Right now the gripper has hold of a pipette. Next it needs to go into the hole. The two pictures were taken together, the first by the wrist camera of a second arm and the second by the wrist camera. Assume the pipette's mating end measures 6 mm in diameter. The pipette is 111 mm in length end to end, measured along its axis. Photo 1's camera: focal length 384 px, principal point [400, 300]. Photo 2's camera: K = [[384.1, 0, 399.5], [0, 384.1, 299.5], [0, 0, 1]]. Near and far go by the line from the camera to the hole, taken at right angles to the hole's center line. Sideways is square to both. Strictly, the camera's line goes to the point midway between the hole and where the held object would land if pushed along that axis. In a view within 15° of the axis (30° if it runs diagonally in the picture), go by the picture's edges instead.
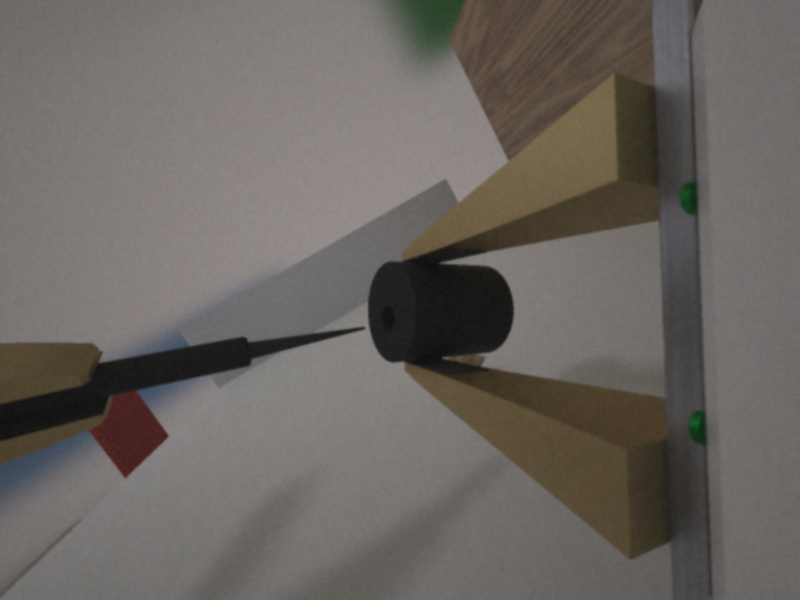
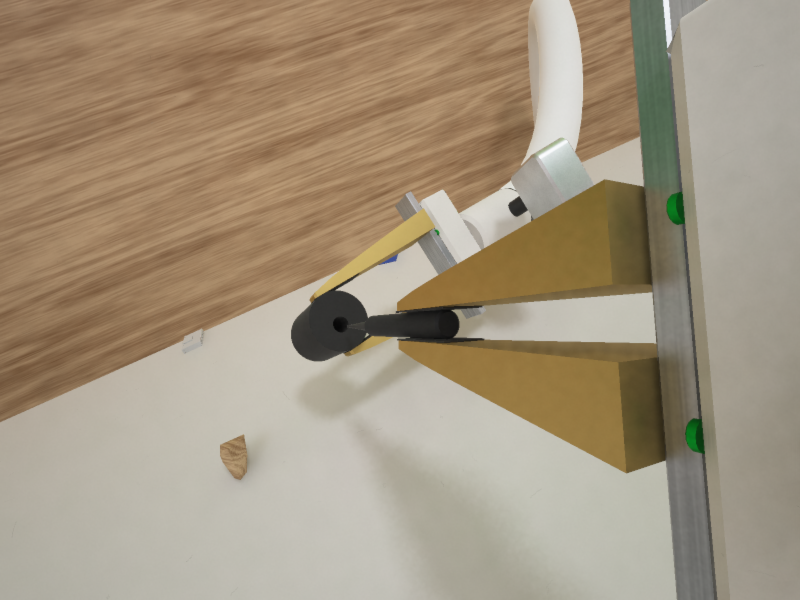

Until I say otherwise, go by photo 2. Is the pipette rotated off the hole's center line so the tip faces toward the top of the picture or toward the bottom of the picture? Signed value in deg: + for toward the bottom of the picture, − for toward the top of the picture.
-9
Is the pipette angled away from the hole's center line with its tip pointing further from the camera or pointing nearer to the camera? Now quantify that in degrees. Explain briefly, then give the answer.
Tip at [347, 326]
50 mm back along its center line: [379, 325]
If it were straight, that would be at [383, 305]
The difference has a component of 12.8 px nearer to the camera
At about 1.77 px/mm, that's 12.8 / 1.77 = 7.2 mm
Its back end leans asin(7.2 / 50) = 8° that way, so its tip points further from the camera
Final answer: 8 degrees further
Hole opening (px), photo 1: [388, 318]
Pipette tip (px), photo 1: [365, 327]
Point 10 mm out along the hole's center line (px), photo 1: [364, 319]
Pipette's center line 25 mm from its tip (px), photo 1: [298, 340]
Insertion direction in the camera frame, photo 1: [0.87, -0.01, 0.50]
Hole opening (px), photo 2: [340, 324]
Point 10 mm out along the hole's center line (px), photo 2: [346, 320]
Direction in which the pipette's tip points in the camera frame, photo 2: [-0.44, 0.07, 0.90]
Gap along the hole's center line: 9.5 mm
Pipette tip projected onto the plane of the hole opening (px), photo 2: [342, 329]
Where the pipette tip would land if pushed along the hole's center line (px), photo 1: [386, 326]
